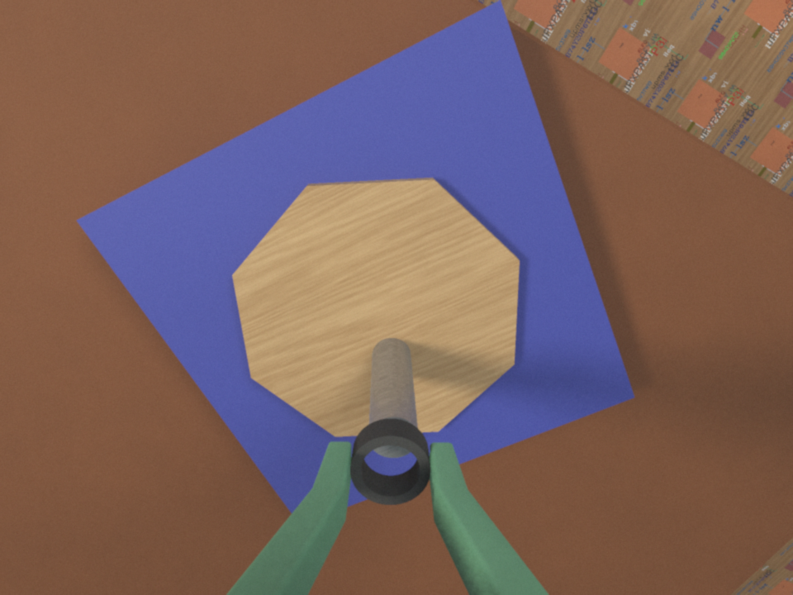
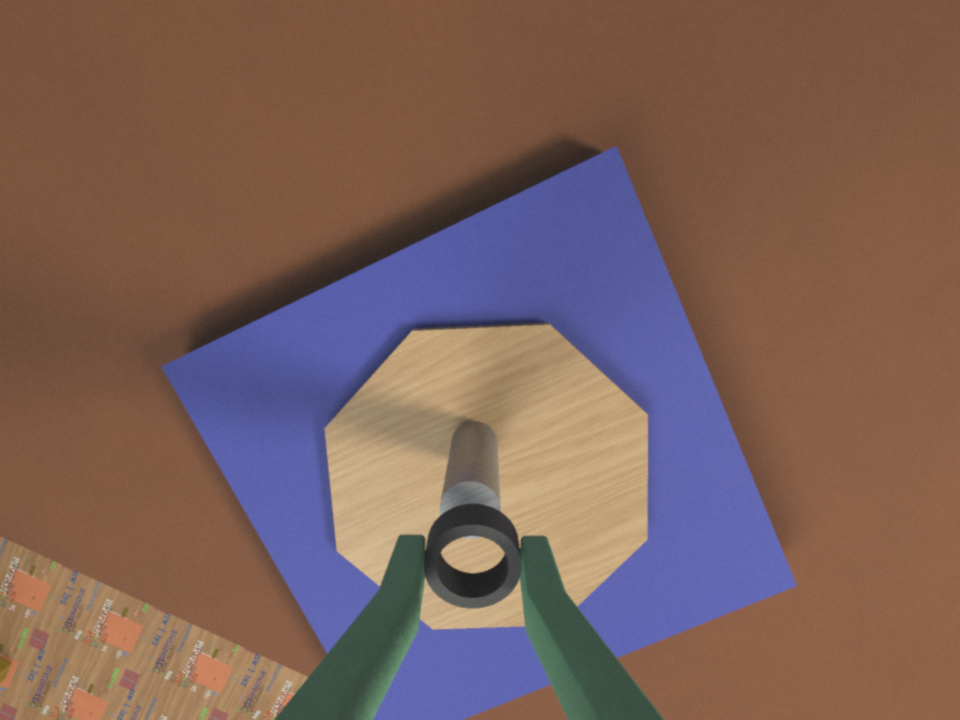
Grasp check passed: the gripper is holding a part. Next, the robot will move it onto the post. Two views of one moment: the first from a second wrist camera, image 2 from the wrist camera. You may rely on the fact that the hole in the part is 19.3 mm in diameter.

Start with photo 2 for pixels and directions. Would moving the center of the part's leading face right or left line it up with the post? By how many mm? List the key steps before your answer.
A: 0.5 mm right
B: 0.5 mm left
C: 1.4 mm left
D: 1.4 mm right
Leading end at (472,543), post at (470,510)
Gap along the axis ≈ 12.8 mm
Pushed straight on, it lands at (473,523)
Its miss has a component of 4.6 px right
Scale that way ≈ 3.29 px/mm
Offset = 4.6 / 3.29 = 1.4 mm
Answer: C
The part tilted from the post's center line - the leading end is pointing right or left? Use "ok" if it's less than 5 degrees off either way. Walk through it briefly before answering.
Leading end at (472,543)
10 mm back along its center line: (472,565)
If it were straight, that would be at (472,561)
The difference has a component of 0.8 px right
At about 3.72 px/mm, that's 0.8 / 3.72 = 0.2 mm
Its tail end leans asin(0.2 / 10) = 1° that way, so its leading end points left
Answer: ok
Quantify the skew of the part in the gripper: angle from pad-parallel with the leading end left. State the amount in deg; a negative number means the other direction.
0
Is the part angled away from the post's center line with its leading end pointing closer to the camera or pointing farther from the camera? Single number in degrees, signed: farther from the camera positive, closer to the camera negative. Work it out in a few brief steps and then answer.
If it were straight, the part would be seen about 28° from end-on
It's seen about 34° from end-on
Its tail end leans 34 - 28 = 6° farther from the camera, so its leading end points closer to the camera
Answer: -6
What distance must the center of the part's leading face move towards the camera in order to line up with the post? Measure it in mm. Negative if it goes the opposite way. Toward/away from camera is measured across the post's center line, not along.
4.2
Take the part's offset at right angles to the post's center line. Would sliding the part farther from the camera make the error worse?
Yes
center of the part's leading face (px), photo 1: (390,451)
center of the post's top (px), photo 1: (393,437)
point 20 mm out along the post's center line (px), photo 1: (394,476)
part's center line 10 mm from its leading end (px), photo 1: (390,469)
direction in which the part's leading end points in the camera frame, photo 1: [0.00, -0.29, 0.96]
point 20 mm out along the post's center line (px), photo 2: (468,542)
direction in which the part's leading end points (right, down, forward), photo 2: [0.00, -0.29, 0.96]
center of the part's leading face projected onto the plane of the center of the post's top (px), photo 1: (390,428)
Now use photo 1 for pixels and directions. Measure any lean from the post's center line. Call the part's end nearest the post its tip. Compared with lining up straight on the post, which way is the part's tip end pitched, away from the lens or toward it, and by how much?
Away from the lens, 6°
